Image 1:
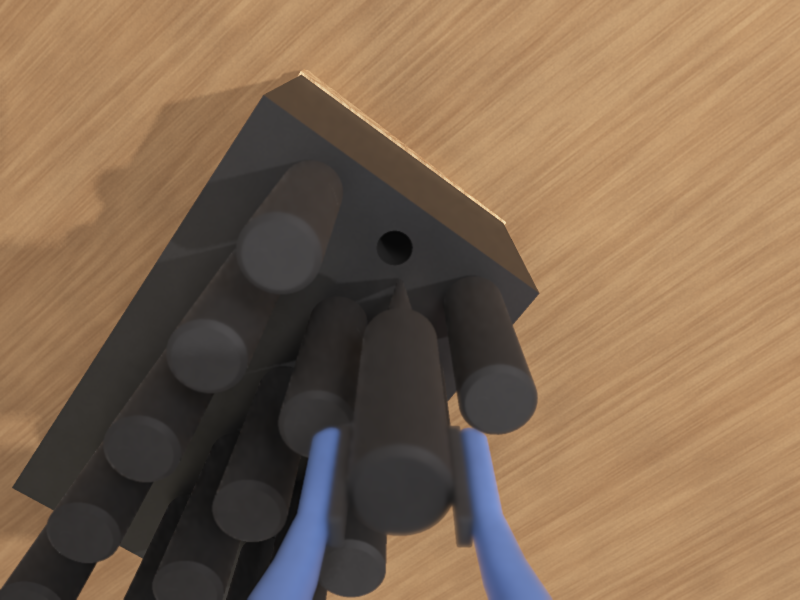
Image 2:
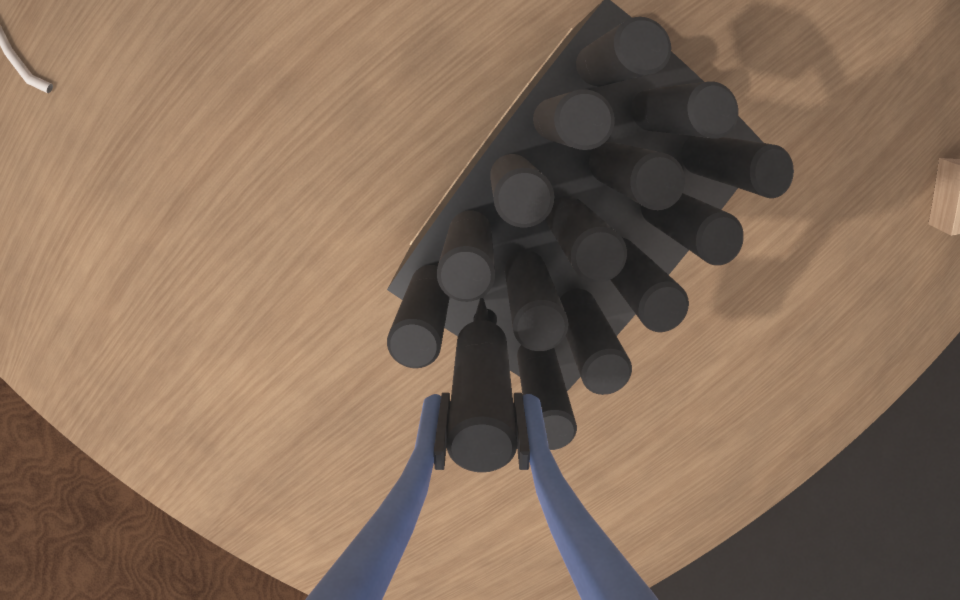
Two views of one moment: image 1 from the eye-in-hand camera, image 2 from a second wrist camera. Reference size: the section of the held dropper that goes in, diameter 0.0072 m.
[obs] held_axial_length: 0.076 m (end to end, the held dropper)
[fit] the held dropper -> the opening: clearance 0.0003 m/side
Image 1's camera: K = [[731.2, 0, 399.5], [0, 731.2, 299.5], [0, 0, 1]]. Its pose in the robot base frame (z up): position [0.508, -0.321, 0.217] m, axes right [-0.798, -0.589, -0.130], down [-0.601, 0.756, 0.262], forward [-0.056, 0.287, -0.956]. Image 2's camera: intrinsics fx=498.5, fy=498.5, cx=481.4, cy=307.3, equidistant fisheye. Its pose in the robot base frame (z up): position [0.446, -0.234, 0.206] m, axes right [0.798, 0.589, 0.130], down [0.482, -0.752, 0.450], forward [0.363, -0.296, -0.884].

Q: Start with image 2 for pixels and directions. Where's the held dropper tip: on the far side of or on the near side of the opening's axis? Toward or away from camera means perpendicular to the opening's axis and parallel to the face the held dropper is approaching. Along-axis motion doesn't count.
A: near side

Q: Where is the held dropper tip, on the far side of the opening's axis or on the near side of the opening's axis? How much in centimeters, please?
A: 0.73 cm to the near side

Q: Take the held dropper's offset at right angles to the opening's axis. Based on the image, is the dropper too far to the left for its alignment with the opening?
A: Yes

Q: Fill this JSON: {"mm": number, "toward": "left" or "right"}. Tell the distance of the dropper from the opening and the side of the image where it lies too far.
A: {"mm": 1.1, "toward": "left"}
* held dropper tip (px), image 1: (399, 282)
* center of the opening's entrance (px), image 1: (394, 248)
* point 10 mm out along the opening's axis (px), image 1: (394, 262)
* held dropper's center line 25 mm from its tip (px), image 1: (399, 327)
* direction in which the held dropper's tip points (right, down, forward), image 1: [0.00, -0.36, 0.93]
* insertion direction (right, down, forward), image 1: [0.00, -0.36, 0.93]
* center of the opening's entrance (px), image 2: (485, 319)
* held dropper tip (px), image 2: (481, 299)
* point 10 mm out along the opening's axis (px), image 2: (485, 332)
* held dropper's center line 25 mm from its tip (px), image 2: (481, 332)
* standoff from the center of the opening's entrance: 0.13 cm
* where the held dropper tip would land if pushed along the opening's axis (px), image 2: (481, 298)
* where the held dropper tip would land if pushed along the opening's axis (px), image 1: (399, 280)

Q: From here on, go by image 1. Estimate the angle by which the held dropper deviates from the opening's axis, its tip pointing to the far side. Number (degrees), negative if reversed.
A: 0
